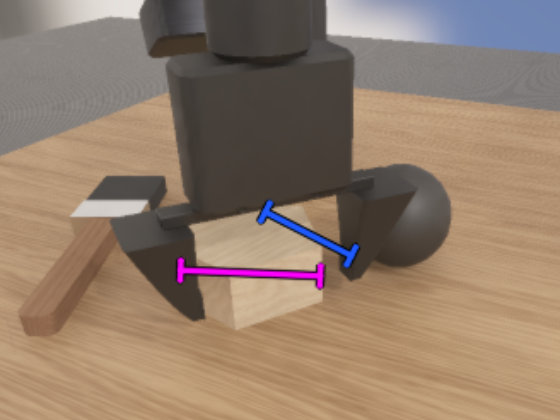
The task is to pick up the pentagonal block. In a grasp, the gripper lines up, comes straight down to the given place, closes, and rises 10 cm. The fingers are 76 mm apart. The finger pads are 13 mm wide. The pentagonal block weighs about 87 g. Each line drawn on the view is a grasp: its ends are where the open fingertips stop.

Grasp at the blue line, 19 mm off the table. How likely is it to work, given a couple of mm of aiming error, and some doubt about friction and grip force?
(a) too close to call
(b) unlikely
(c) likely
b
